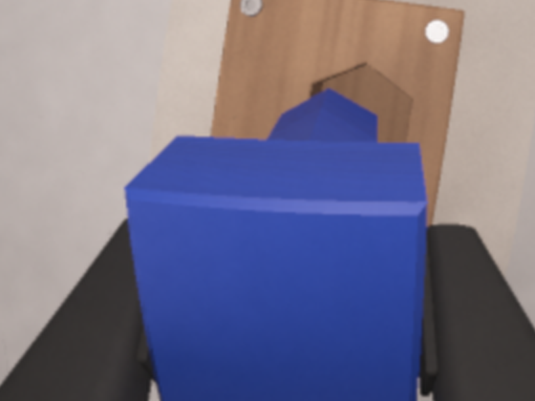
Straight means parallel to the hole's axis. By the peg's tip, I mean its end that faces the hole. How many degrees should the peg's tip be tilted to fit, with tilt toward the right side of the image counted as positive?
2°
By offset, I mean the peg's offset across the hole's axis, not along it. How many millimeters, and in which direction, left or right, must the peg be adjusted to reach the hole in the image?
5 mm, right
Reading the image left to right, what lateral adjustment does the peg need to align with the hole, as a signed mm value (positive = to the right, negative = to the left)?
+5 mm
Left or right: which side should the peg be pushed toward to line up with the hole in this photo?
right
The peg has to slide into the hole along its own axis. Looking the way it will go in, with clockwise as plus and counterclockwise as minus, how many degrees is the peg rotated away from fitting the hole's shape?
-8°
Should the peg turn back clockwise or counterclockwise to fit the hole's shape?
clockwise
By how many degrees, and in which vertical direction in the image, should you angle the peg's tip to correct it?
12° down
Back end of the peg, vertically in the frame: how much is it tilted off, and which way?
12°, down
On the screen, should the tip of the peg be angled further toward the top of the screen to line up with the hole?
No
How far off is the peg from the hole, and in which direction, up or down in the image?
4 mm down
